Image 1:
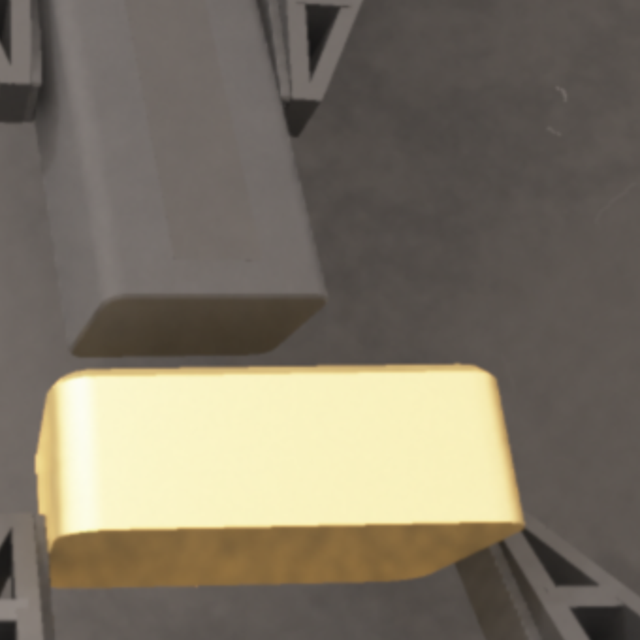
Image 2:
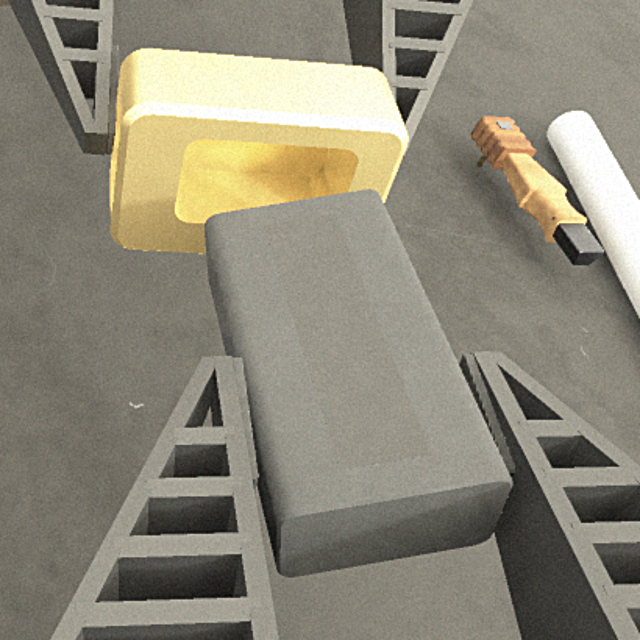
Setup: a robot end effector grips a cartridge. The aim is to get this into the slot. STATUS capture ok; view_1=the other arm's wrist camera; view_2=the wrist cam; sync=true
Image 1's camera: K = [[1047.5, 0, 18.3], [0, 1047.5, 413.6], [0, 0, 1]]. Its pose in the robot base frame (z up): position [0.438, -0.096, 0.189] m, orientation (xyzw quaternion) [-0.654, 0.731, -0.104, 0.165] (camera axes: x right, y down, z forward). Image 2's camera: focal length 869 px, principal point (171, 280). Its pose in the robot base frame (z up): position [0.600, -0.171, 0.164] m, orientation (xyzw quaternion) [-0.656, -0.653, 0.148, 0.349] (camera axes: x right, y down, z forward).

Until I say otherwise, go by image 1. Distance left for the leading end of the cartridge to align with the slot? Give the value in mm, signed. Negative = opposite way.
-4
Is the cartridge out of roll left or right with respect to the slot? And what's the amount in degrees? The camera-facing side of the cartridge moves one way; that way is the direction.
right, 12°
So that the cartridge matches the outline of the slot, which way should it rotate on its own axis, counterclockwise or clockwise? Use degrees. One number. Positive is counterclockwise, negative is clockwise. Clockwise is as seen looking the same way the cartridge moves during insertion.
-12
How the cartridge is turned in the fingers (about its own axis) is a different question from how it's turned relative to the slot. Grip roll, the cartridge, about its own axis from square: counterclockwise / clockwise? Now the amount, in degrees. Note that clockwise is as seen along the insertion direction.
counterclockwise, 7°
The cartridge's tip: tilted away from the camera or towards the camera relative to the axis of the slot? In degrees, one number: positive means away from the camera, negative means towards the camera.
1
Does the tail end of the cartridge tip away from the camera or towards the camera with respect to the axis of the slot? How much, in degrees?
towards, 1°
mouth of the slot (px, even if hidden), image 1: (235, 410)
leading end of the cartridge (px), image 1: (196, 328)
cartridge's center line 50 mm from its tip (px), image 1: (135, 14)
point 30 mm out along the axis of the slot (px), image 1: (213, 198)
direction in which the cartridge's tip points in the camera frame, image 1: [0.12, 0.94, -0.33]
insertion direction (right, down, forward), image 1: [0.03, 0.94, -0.33]
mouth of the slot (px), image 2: (264, 187)
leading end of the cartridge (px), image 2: (291, 238)
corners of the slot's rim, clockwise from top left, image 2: (186, 137), (362, 150), (334, 231), (172, 221)
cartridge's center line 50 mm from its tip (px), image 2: (377, 490)
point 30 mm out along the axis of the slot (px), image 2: (288, 308)
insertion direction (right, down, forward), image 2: [-0.05, -0.72, 0.69]
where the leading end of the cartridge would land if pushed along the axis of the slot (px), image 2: (282, 195)
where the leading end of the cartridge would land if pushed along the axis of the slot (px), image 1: (204, 415)
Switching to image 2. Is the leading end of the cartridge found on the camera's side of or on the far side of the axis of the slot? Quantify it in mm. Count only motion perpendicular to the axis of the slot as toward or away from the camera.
far side, 3 mm
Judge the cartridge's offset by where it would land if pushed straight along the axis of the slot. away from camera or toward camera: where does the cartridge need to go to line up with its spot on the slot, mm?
toward camera, 3 mm
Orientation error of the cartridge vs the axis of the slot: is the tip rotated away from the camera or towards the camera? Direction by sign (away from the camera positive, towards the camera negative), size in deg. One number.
-2
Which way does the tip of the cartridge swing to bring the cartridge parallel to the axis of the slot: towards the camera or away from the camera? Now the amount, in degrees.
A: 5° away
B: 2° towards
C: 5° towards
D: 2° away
D
